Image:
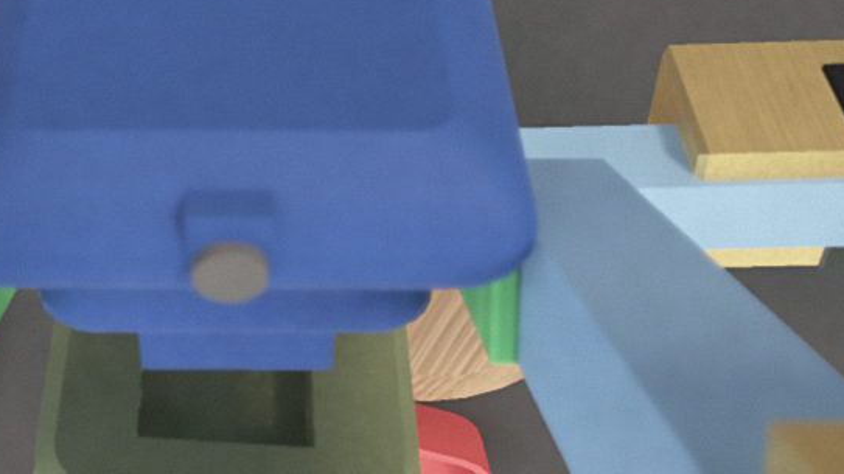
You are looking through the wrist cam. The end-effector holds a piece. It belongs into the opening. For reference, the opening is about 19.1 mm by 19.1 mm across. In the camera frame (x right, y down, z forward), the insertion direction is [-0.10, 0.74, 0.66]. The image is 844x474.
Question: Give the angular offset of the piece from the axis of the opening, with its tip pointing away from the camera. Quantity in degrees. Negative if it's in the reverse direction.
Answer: 1

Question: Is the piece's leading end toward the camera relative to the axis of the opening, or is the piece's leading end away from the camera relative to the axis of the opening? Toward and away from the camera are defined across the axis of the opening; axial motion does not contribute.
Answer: toward

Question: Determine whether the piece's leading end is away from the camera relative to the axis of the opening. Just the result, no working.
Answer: no

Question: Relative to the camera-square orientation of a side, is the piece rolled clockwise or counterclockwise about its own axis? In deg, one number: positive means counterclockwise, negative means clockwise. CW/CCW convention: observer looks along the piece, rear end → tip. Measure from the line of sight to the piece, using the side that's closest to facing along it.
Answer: -2

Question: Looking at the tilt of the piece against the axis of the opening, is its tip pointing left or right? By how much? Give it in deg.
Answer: right, 6°

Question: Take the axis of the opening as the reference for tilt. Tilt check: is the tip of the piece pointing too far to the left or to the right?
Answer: right

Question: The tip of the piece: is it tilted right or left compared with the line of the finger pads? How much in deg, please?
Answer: 0°

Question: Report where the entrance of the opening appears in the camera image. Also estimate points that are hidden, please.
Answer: (227, 367)

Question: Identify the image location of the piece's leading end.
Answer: (238, 298)

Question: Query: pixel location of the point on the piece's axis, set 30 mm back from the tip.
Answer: (234, 79)

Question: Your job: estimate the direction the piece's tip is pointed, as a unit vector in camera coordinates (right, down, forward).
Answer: [0.01, 0.75, 0.66]

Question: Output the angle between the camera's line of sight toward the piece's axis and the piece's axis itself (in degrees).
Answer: 39°

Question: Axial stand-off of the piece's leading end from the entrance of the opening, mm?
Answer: 15 mm

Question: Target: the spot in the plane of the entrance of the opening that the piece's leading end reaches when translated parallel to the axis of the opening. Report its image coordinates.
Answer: (226, 385)
